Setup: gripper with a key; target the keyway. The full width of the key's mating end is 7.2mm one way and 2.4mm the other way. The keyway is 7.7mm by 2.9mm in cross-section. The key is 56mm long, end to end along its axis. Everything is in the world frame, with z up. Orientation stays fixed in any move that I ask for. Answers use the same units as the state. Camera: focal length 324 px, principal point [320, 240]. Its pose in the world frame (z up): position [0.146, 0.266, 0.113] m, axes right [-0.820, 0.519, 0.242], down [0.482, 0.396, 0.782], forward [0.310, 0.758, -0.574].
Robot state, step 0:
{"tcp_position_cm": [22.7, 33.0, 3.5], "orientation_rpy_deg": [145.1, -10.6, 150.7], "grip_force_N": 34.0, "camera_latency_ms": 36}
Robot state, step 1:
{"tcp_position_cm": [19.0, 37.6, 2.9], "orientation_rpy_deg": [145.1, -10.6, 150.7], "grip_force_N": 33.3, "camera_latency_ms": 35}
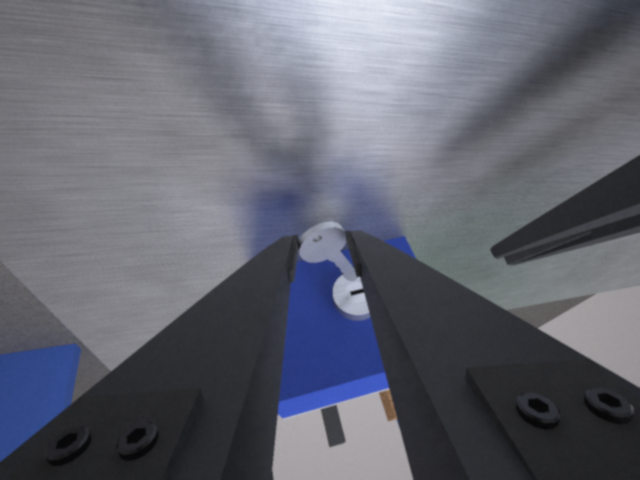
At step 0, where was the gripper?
[22.7, 33.0, 3.5]
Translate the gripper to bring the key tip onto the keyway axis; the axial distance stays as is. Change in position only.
[-0.1, 0.0, 0.4]
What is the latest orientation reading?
[145.1, -10.6, 150.7]
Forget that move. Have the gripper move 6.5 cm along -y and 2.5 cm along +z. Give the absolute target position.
[19.0, 31.1, 5.4]
